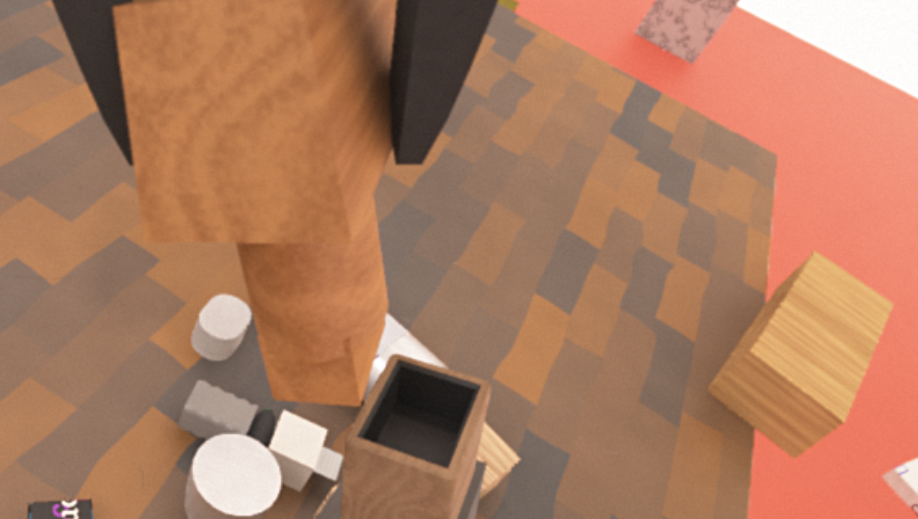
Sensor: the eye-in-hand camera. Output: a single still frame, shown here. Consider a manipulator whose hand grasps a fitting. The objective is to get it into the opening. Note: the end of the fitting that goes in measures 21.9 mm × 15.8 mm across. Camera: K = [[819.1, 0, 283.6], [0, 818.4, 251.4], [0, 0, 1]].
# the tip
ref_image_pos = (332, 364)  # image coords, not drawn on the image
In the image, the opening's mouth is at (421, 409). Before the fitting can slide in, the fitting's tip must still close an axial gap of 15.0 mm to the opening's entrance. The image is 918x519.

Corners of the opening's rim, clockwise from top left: (400, 362), (476, 386), (444, 464), (362, 435)
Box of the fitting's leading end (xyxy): [276, 327, 383, 406]
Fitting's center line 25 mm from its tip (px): (310, 248)
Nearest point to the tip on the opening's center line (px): (429, 352)
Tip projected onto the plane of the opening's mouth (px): (329, 421)
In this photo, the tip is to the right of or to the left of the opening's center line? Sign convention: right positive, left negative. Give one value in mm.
-17.4
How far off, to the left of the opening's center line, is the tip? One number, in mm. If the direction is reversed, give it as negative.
+17.4
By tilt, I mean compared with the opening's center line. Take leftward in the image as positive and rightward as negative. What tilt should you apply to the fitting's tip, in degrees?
11°
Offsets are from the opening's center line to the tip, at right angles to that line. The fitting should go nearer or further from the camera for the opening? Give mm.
Further, 5.9 mm.
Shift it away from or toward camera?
Away
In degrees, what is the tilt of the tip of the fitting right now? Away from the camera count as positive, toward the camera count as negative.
-2°
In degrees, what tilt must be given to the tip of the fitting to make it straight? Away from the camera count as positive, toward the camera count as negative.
+2°
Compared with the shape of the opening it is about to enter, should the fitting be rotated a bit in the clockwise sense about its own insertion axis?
Yes
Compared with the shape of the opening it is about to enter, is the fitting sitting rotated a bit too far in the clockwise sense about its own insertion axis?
No
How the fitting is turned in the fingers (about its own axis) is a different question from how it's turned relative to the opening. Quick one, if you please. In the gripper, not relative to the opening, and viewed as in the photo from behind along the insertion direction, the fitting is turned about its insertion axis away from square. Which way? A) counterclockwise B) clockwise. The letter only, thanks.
B
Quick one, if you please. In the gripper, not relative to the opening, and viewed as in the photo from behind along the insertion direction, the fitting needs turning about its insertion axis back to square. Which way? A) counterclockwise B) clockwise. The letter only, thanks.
A
